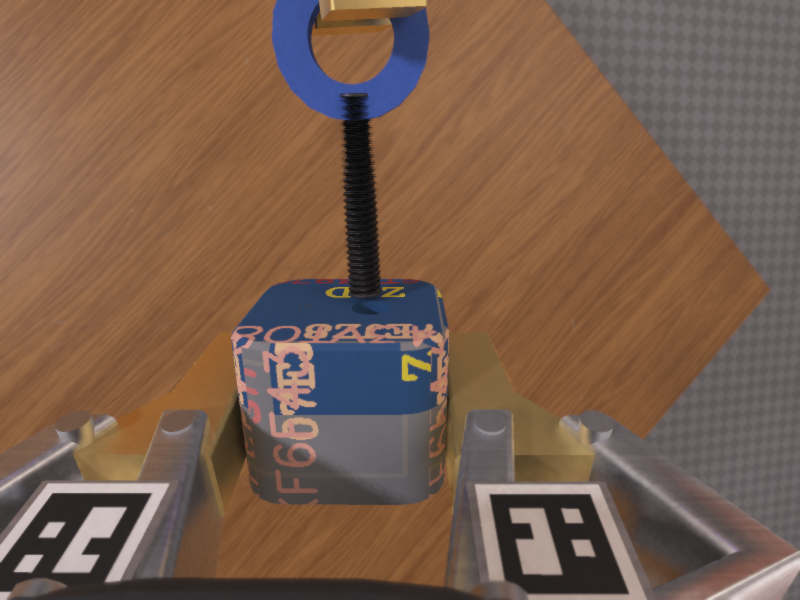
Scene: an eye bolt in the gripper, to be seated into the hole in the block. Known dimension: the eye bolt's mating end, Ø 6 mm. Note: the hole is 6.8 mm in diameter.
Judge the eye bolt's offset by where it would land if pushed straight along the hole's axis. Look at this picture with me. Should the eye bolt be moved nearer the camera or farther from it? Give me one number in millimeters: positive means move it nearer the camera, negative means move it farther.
+4.0 mm

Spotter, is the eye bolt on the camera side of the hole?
No

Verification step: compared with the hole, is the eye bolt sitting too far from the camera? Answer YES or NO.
YES

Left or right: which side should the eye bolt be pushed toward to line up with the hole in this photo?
right

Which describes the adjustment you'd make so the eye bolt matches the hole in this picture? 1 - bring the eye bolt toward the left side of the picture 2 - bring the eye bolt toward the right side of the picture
2

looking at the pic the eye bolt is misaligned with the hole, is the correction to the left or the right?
to the right
